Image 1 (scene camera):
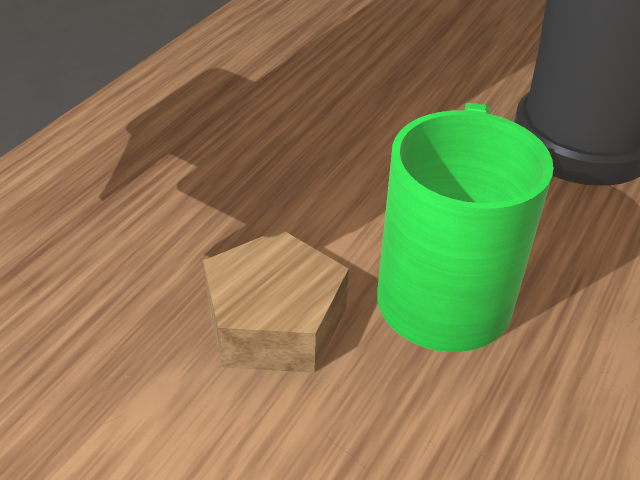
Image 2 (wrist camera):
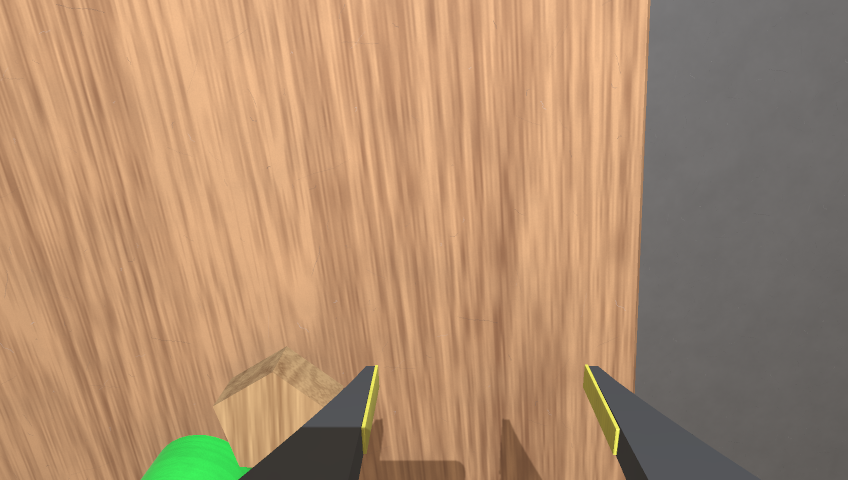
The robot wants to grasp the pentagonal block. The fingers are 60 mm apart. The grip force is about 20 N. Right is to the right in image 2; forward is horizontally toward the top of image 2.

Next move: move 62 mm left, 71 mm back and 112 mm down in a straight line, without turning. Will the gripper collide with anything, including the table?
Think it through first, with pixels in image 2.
Path of the gripper's tip: (480, 375) to (347, 371)
Height above the table: 149 mm to 37 mm
Nothing is in the way.
Answer: No
